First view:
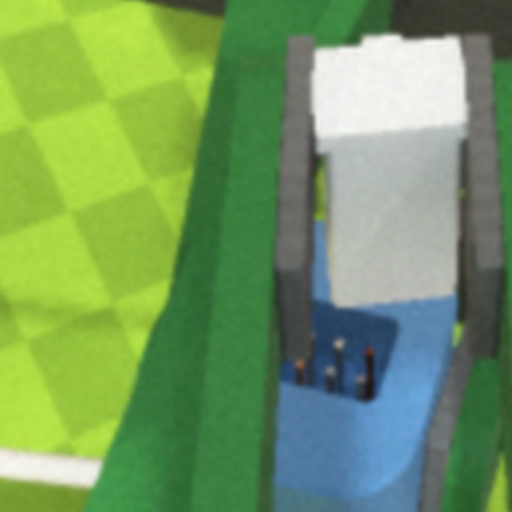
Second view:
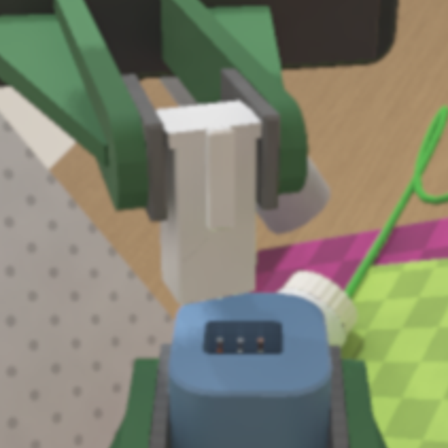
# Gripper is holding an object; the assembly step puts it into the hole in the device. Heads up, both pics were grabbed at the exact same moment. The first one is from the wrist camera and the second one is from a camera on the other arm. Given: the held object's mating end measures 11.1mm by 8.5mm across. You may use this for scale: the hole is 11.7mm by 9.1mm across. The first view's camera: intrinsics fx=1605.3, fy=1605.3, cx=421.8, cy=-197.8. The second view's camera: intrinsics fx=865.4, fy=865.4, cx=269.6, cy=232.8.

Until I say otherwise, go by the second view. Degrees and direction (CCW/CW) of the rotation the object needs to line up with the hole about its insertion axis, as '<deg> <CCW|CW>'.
23 CW
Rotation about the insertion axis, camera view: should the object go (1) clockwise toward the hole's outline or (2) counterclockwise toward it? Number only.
1
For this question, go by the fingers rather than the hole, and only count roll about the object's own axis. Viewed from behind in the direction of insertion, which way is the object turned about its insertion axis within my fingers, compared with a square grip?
Anticlockwise
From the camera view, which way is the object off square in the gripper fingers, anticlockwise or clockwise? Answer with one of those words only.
anticlockwise
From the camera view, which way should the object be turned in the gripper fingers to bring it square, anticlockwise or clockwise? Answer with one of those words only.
clockwise
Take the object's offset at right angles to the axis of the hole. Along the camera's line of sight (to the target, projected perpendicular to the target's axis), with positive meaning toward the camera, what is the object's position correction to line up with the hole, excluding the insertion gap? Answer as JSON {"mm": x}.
{"mm": -3.2}
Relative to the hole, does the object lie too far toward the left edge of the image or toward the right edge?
It lies too far toward the left edge.
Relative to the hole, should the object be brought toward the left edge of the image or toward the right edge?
It should be brought toward the right edge.
